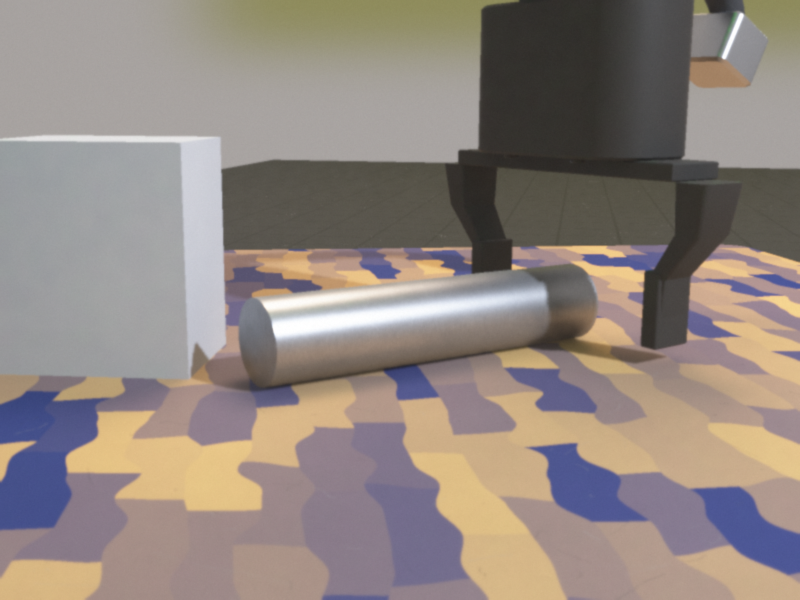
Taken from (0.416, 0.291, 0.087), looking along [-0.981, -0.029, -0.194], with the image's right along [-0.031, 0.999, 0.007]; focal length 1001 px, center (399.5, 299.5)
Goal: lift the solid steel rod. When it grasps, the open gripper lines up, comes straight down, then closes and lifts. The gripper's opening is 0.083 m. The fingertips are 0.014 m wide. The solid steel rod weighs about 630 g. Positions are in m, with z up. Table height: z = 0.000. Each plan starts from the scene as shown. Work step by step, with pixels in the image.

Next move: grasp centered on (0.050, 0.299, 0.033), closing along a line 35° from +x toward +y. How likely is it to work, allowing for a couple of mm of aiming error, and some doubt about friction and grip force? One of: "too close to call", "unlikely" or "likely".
Open fingertips: (390, 239) and (525, 268)
Their height above the table: 0.033 m
Way in: clear.
Between the pads: nothing. They close 0.005 m short of it.
Answer: unlikely

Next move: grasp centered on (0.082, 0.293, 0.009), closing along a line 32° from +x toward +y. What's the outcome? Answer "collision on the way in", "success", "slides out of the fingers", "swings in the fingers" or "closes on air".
Open fingertips: (375, 314) and (507, 364)
Their height above the table: 0.009 m
Way in: clear.
The fingers overlap it by 0.019 m from their tips.
Width at the pads: 0.028 m
Once gripped, the pads press on it head-on.
Weight: about 630 g
Center of mass: (430, 319), 0.001 m horizontally from the middle of where it's gripped
The pads can hold that.
Answer: success
